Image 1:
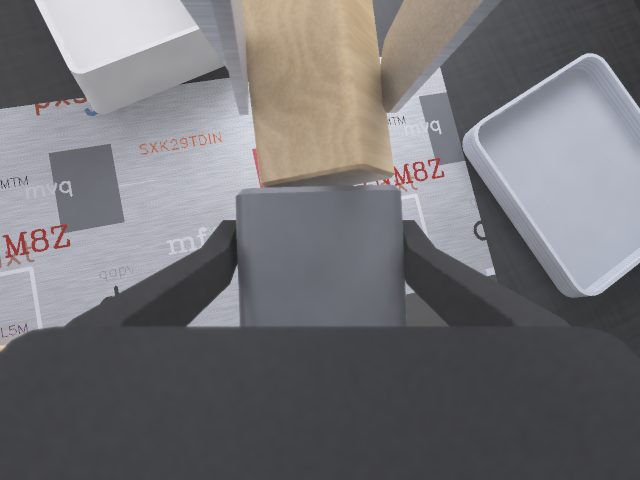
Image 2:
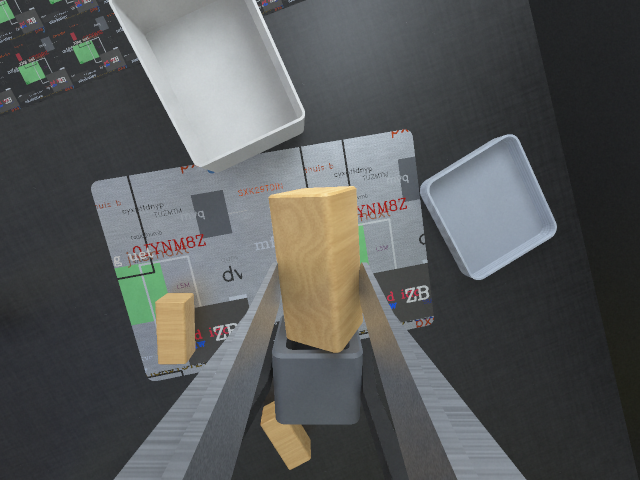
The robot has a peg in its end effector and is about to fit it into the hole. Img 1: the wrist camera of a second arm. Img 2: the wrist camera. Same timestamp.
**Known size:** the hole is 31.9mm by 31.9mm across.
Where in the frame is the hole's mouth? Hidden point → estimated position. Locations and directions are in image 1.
(315, 194)
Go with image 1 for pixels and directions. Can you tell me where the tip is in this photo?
(330, 182)
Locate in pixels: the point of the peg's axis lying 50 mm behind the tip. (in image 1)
(309, 13)
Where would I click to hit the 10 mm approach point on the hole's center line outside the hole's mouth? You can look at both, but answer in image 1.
(313, 161)
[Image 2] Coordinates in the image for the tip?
(326, 330)
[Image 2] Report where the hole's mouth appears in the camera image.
(317, 330)
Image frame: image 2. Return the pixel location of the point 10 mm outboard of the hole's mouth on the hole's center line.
(317, 314)
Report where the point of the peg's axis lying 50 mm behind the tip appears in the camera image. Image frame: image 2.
(317, 237)
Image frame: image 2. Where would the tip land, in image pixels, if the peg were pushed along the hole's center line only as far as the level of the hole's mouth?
(325, 335)
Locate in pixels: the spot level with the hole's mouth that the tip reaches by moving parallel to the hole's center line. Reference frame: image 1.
(330, 192)
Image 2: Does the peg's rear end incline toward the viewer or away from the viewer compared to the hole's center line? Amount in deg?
Away, 0.6°
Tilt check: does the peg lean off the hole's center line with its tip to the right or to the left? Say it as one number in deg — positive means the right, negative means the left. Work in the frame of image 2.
+4.8
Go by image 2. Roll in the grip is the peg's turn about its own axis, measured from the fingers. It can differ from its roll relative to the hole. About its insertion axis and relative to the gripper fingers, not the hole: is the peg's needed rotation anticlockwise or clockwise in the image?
anticlockwise
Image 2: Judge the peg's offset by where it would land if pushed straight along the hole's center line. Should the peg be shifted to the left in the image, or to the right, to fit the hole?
It should be shifted to the left.
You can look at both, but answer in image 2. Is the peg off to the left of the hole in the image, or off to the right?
It's off to the right.
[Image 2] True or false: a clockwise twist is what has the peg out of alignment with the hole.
True
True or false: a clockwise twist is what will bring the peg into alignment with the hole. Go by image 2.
False
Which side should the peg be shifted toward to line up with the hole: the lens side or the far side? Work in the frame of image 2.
the far side
